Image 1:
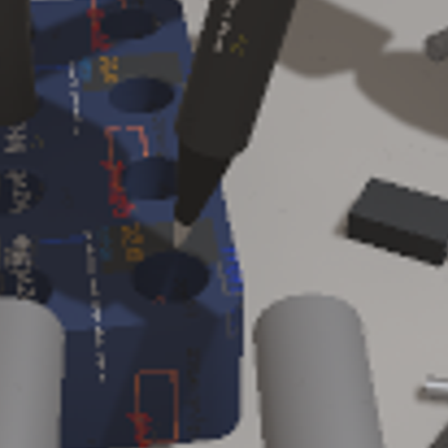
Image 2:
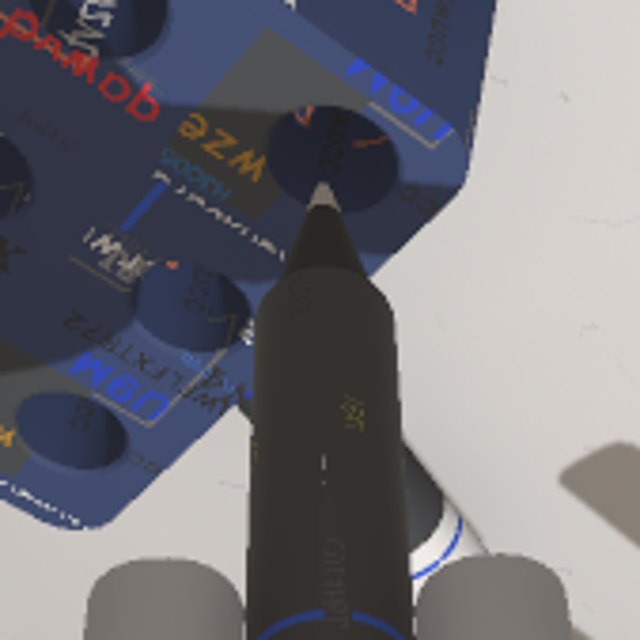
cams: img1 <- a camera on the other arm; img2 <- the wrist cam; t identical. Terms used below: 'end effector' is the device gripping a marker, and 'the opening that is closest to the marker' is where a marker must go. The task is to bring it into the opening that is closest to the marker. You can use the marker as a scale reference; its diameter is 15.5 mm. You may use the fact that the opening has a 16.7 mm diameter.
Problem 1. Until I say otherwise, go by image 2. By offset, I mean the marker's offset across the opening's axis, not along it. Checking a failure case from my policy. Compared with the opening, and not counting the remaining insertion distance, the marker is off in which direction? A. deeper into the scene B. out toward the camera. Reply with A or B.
B

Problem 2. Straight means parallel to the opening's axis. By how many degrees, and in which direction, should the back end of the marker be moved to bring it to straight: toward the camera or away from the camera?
12.0°, away from the camera

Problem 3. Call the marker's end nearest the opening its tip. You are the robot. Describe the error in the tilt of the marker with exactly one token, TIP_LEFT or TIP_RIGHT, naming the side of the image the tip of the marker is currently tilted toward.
TIP_LEFT
